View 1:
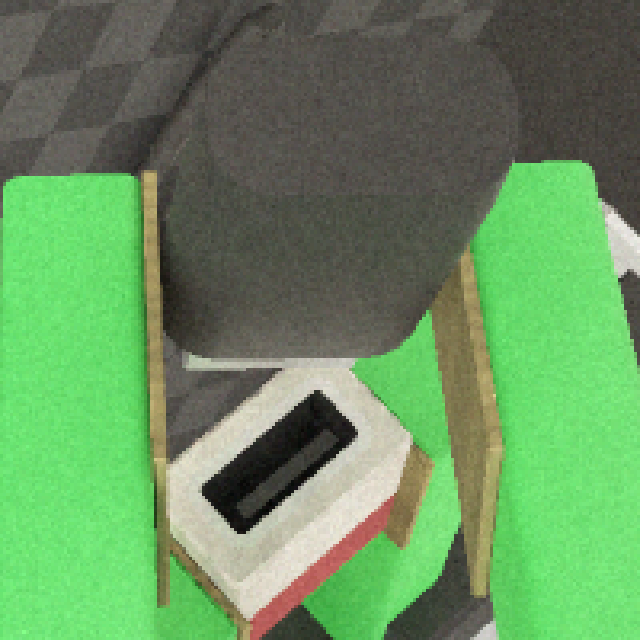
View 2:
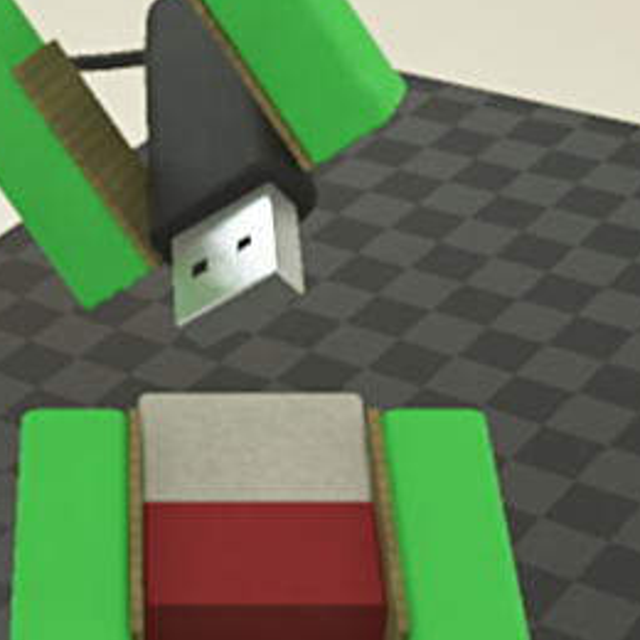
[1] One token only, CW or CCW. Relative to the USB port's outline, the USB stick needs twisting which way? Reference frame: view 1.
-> CCW
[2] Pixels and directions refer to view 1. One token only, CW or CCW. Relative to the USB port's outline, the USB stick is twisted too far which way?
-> CW
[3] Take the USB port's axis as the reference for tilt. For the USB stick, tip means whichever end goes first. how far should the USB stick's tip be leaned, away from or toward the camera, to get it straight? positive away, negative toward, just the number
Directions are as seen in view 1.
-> -5°
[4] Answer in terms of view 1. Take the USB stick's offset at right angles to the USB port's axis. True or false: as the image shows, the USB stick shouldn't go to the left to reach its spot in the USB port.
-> True
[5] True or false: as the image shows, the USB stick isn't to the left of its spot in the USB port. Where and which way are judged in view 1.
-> False
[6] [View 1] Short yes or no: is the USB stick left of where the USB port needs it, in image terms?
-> Yes
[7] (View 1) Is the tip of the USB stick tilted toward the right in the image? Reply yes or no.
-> no
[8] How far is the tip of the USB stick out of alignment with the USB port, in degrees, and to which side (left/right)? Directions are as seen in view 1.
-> 4 degrees, left
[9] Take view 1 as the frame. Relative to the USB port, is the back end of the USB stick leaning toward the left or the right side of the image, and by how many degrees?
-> Toward the right side, 4 degrees
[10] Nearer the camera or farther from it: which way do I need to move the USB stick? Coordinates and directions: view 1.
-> Nearer the camera.
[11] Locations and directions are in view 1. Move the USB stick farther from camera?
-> No
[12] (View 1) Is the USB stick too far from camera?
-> Yes
